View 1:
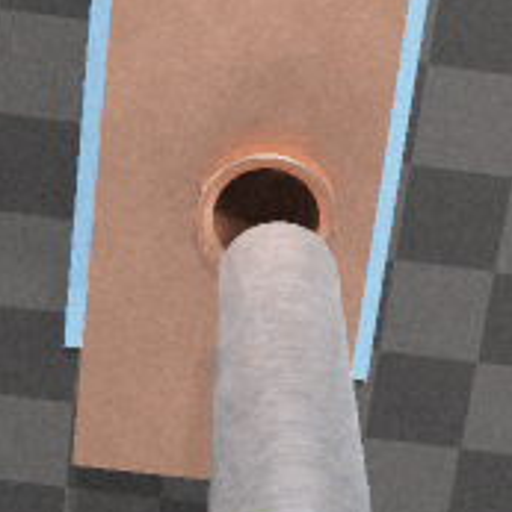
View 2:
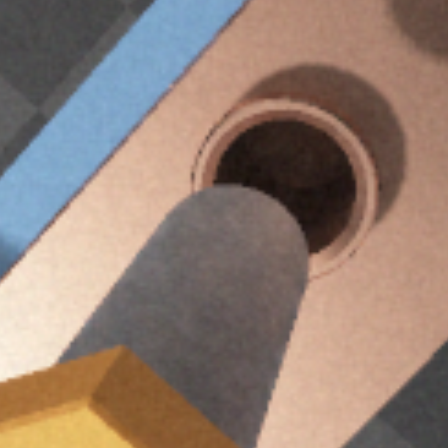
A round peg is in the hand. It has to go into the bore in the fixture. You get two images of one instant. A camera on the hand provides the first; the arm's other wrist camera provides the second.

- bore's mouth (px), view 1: (266, 221)
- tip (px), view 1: (278, 277)
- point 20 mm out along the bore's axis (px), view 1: (263, 264)
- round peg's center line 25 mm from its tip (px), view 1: (281, 348)
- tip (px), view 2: (229, 264)
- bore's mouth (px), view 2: (283, 192)
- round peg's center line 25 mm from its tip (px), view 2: (203, 316)
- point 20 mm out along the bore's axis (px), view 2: (273, 225)
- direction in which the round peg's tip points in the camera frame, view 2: [0.08, -0.27, 0.96]
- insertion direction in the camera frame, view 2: [0.06, -0.30, 0.95]
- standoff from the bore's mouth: 33.9 mm
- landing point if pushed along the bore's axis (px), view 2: (252, 203)
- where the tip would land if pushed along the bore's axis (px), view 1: (280, 202)

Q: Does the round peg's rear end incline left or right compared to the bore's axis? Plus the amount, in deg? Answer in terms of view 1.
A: right, 1.8 degrees

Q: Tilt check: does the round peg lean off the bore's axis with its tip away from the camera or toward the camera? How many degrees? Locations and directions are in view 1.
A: toward, 0.5 degrees

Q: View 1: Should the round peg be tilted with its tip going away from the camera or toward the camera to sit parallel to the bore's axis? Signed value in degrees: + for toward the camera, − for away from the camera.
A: -0.5

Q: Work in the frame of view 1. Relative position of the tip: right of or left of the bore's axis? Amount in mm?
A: right, 2.4 mm

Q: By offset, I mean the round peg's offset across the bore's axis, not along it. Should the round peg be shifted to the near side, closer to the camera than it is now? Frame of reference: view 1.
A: No

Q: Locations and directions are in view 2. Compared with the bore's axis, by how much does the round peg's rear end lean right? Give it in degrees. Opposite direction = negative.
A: -1.2
